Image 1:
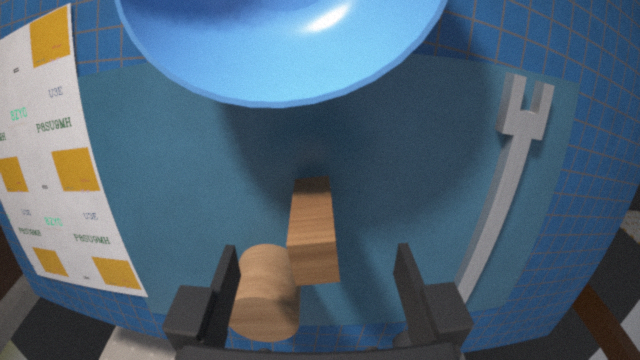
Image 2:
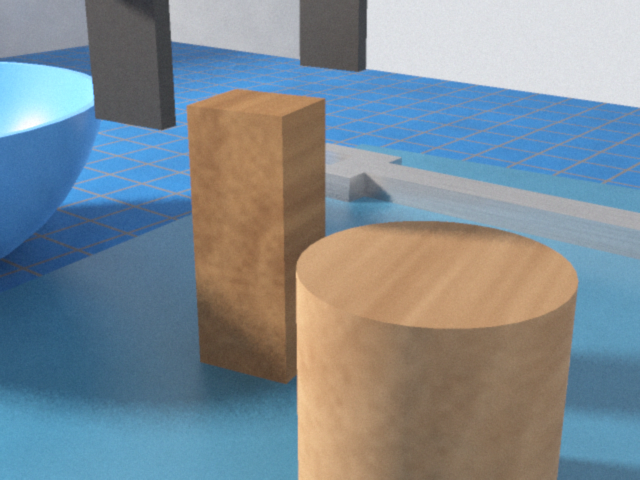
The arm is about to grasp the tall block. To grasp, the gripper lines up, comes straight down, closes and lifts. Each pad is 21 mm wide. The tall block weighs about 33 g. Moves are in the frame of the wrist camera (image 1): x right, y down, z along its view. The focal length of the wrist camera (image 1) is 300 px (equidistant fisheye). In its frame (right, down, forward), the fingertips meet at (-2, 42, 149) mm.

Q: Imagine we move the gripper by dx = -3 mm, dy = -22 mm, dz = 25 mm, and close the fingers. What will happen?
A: It's held firmly, and lifts cleanly.

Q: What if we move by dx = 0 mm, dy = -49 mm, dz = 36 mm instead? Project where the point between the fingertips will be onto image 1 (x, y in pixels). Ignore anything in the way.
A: (317, 168)

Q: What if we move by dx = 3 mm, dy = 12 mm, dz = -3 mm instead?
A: (322, 285)

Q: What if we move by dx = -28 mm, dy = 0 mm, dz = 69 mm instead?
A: (279, 236)

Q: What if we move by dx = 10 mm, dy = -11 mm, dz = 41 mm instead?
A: (333, 228)

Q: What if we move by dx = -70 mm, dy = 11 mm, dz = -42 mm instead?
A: (153, 302)

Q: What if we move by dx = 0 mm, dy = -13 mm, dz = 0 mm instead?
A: (316, 237)

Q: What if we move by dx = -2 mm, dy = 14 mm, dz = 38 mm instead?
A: (314, 267)

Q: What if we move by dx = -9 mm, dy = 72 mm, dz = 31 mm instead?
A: (303, 348)
